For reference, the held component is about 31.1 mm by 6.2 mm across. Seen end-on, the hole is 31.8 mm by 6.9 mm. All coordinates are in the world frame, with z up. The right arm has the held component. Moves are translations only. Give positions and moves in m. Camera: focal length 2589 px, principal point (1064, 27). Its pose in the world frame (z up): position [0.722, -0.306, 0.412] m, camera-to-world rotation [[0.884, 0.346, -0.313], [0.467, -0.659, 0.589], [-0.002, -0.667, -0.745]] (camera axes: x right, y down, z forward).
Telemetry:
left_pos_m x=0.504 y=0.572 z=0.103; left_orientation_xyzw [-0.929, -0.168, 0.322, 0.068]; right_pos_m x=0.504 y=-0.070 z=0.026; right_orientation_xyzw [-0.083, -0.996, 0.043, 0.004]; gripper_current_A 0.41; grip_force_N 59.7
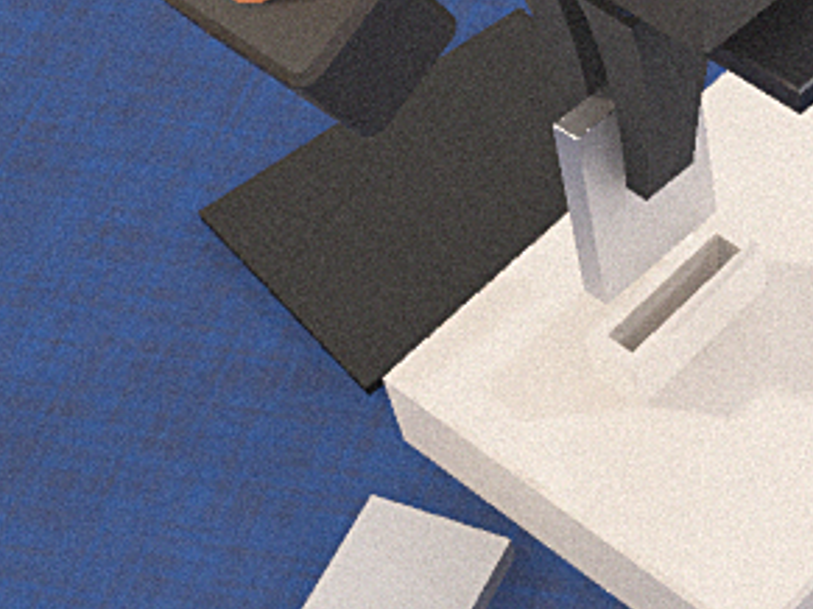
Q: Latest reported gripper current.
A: 0.41 A
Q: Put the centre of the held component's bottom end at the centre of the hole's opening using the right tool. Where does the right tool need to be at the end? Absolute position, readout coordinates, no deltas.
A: x=0.509 y=-0.071 z=0.016
